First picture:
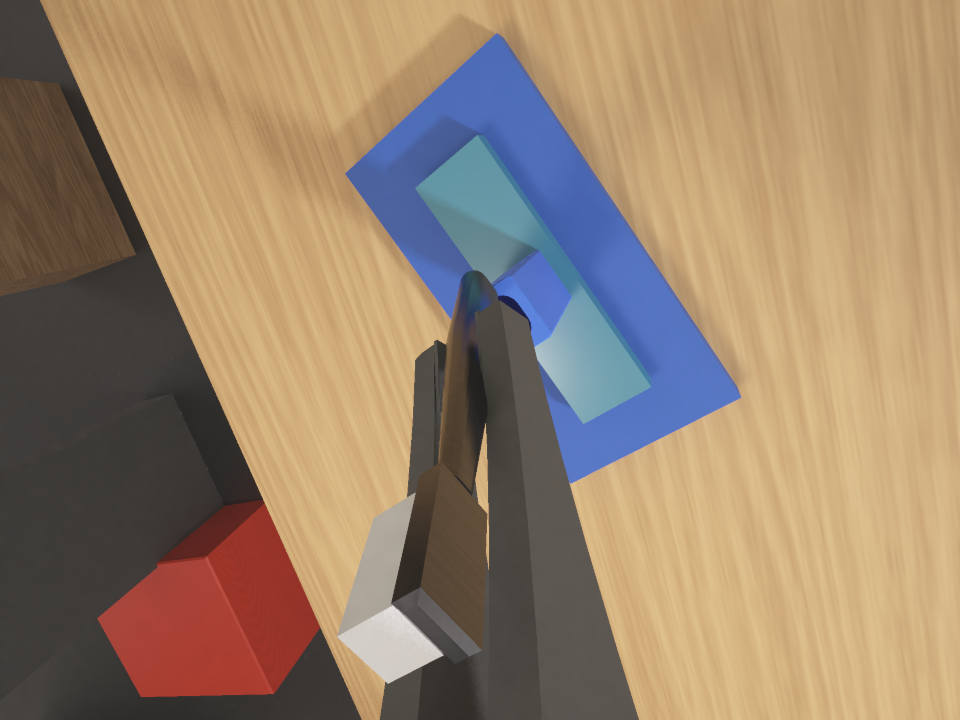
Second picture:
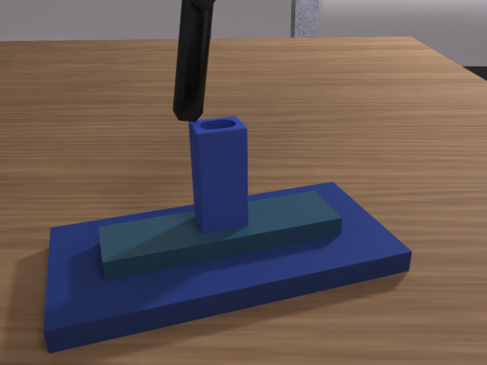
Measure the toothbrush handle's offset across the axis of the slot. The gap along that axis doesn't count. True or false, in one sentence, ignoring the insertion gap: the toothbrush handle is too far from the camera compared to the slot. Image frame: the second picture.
False, it is not too far from the camera.
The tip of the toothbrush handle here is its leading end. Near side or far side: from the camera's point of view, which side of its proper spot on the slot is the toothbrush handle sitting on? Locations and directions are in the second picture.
Near side
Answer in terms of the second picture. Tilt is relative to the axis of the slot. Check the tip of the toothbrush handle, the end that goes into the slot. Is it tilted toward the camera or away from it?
Toward the camera
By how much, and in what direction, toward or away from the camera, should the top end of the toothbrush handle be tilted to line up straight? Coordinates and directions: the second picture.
11° toward the camera
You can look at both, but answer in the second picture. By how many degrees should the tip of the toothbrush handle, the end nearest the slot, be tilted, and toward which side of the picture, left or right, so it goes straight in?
9° to the right
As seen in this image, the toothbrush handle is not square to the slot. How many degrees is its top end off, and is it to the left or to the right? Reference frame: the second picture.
9 degrees, to the right
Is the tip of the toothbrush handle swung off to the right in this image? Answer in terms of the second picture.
No.
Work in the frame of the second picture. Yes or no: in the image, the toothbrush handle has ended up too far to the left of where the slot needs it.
Yes
